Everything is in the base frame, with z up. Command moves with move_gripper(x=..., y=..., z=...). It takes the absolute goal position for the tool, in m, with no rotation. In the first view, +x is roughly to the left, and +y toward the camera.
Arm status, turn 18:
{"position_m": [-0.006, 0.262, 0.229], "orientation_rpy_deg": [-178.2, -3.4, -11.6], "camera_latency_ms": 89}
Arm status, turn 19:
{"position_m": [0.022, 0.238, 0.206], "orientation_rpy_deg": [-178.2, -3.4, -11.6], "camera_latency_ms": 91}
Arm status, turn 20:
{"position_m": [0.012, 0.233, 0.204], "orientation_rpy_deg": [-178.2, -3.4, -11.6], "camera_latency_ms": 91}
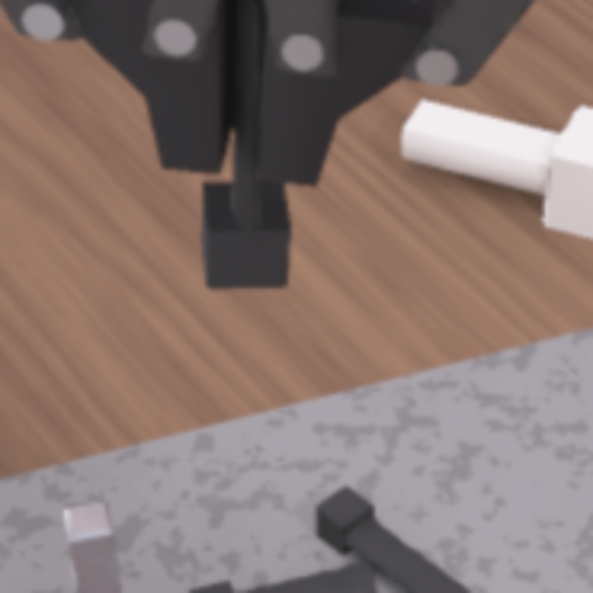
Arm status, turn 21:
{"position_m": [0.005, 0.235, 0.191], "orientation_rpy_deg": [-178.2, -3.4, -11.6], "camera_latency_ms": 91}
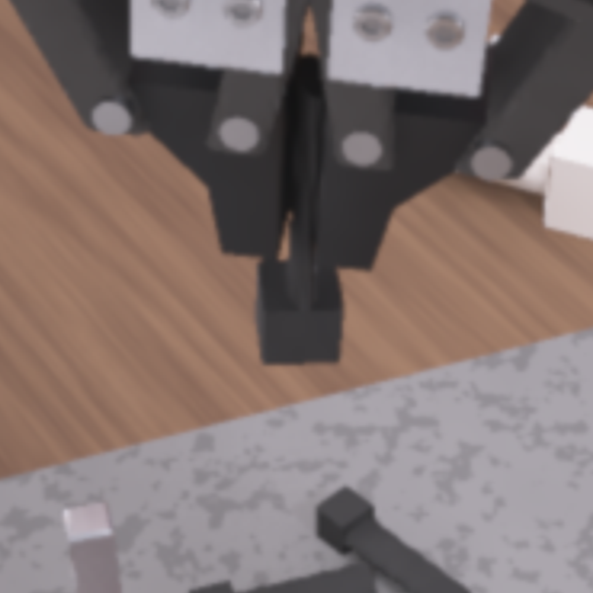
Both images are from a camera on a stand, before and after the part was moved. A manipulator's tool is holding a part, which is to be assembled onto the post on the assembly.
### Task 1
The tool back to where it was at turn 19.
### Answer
move_gripper(x=0.022, y=0.238, z=0.206)
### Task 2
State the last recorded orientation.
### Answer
[-178.2, -3.4, -11.6]
